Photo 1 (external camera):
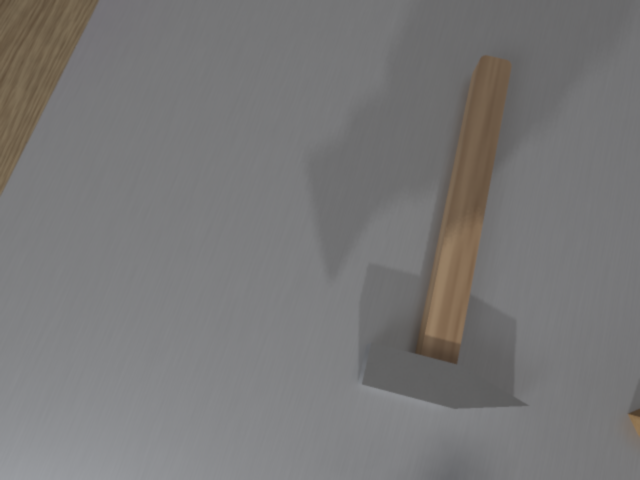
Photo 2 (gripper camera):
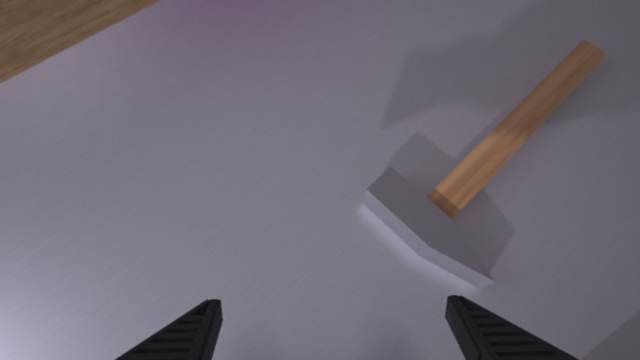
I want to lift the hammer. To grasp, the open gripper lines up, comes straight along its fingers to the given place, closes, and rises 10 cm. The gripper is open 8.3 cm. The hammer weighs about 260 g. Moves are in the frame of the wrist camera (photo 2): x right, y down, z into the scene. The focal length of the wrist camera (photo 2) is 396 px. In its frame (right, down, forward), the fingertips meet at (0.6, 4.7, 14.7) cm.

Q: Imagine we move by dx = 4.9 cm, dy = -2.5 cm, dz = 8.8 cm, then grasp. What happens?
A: It's held firmly, and lifts cleanly.

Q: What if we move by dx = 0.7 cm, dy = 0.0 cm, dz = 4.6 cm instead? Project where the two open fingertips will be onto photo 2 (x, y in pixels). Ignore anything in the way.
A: (259, 278) and (429, 276)

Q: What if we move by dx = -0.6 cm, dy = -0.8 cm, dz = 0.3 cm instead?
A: (207, 286) and (426, 283)
